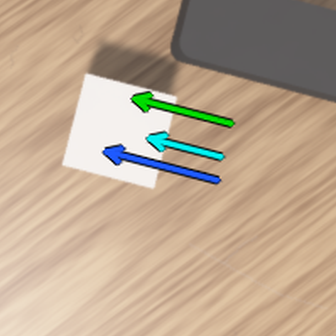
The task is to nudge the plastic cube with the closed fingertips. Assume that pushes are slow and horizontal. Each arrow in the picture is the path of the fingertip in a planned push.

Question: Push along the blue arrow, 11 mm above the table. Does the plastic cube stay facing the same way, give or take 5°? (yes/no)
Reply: no
